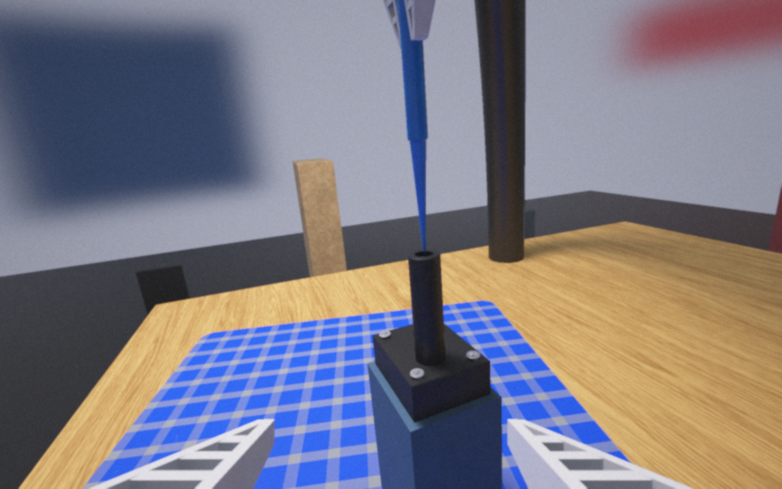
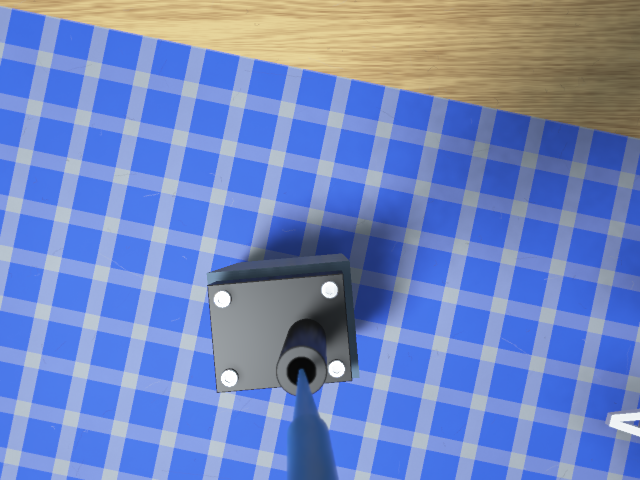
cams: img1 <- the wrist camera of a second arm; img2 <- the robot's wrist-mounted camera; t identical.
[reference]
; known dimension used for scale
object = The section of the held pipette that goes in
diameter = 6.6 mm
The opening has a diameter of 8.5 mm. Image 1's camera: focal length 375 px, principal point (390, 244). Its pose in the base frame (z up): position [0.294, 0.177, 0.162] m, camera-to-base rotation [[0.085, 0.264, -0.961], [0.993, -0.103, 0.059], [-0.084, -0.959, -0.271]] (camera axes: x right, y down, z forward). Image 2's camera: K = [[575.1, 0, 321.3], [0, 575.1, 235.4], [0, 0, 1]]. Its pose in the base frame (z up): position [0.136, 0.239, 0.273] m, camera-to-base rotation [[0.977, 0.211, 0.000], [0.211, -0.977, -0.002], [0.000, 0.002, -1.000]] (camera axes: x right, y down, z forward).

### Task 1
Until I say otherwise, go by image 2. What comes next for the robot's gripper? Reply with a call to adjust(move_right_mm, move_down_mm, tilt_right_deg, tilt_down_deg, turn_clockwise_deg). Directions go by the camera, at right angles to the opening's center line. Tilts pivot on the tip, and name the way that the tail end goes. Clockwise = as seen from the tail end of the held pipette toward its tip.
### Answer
adjust(-0.1, 0.4, -4, -1, 0)
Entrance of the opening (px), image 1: (424, 253)
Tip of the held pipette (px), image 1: (424, 251)
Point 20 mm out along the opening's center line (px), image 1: (421, 208)
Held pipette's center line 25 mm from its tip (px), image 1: (421, 194)
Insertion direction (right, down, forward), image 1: [0.08, 0.96, 0.27]
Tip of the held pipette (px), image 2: (301, 371)
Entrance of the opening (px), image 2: (301, 371)
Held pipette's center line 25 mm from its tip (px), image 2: (304, 399)
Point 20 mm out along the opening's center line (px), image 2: (298, 391)
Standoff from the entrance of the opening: 1.2 mm
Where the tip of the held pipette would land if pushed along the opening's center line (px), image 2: (301, 370)
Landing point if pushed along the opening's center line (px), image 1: (424, 253)
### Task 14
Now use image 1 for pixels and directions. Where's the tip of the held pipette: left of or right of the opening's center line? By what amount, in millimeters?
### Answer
0.4 mm right
